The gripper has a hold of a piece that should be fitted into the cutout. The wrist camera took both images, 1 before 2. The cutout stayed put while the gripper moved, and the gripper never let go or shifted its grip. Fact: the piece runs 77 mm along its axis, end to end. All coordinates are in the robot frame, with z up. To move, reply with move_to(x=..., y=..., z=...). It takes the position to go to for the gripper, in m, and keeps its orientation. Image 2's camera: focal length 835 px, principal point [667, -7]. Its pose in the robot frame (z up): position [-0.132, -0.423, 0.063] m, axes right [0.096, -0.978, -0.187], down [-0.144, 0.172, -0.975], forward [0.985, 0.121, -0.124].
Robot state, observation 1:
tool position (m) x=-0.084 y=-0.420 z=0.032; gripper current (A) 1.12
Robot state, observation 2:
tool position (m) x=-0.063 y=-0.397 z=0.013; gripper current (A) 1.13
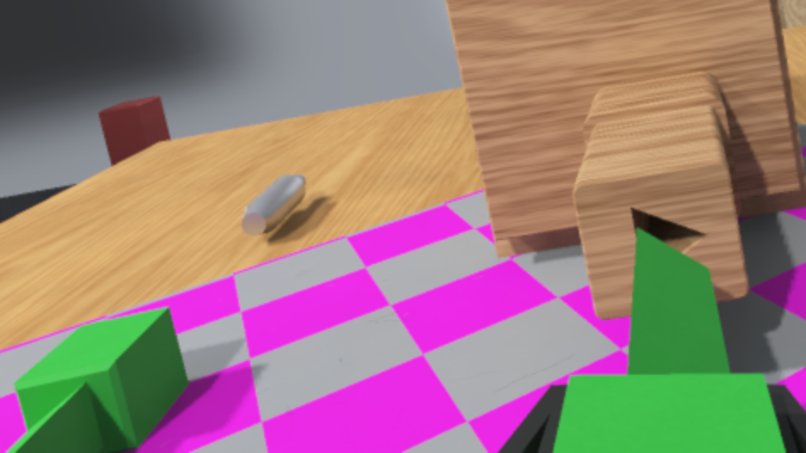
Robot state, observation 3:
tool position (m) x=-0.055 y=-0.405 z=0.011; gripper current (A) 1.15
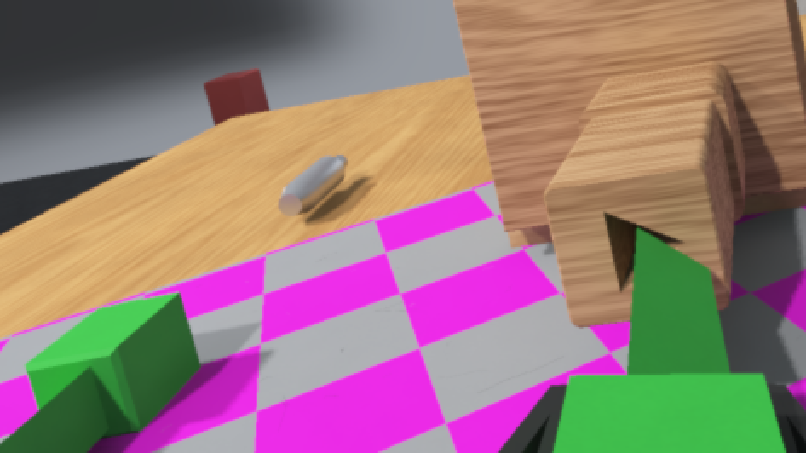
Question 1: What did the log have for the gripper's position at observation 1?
x=-0.084 y=-0.420 z=0.032
